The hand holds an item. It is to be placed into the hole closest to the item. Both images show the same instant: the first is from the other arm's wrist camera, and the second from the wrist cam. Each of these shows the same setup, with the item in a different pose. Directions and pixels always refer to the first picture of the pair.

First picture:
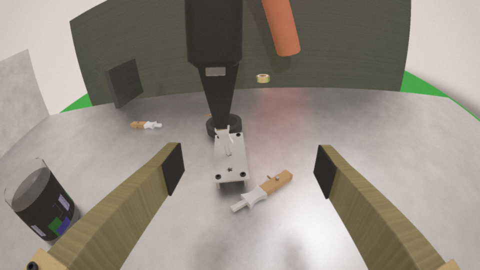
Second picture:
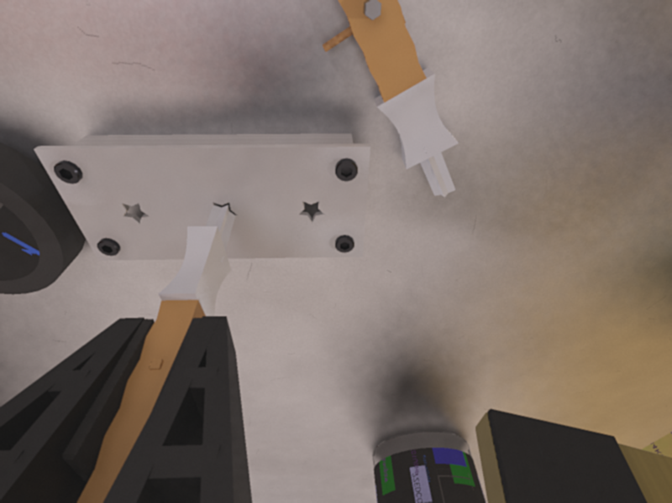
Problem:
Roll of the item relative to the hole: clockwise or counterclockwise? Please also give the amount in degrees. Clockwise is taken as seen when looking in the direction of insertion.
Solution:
0 degrees

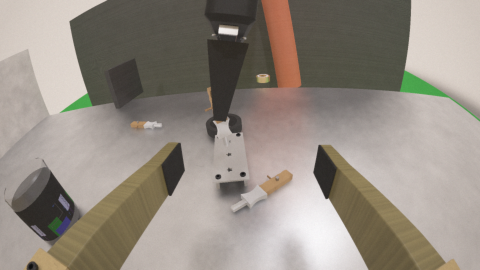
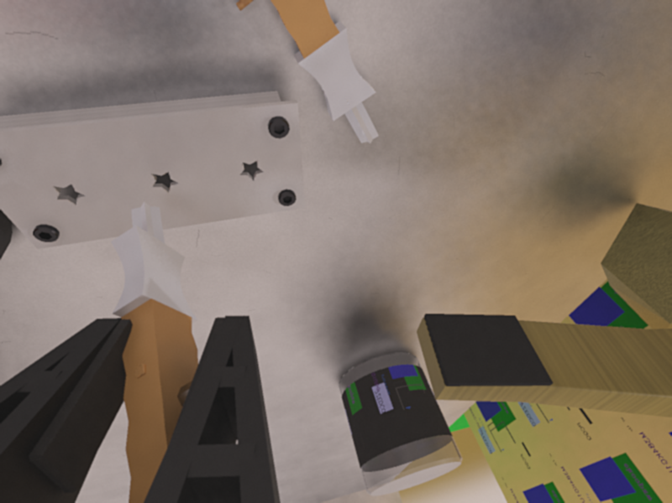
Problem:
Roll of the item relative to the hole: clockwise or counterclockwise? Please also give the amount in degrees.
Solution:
counterclockwise, 24 degrees

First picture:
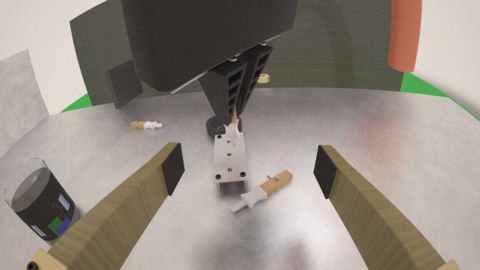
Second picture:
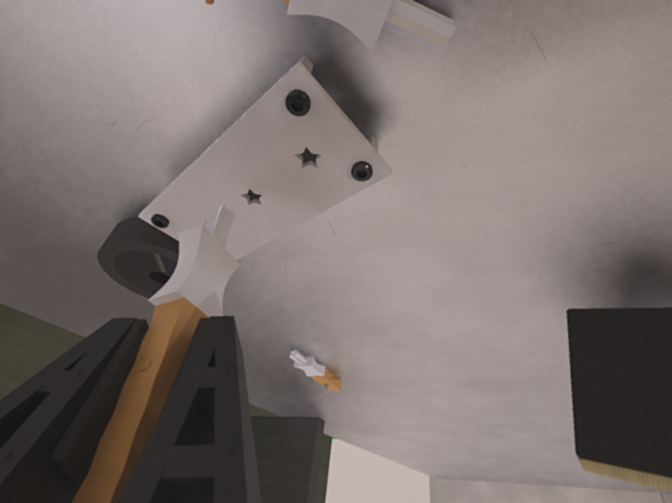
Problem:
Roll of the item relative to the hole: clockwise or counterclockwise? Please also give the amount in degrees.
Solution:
clockwise, 18 degrees
